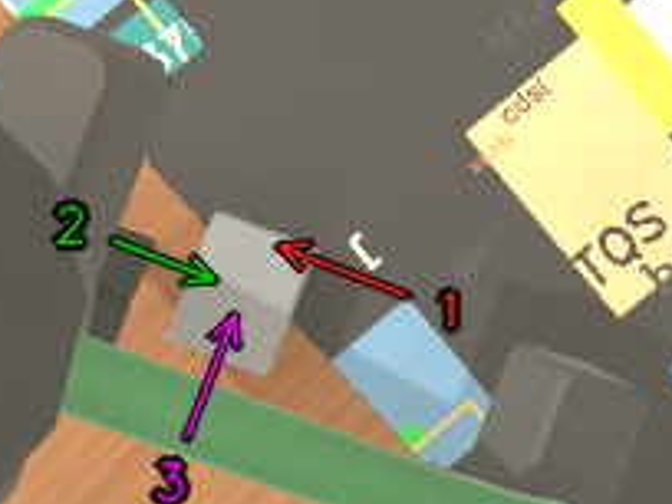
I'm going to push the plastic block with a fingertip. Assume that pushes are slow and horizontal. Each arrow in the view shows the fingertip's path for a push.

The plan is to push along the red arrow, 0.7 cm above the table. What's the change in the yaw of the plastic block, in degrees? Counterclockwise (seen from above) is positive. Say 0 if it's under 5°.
26
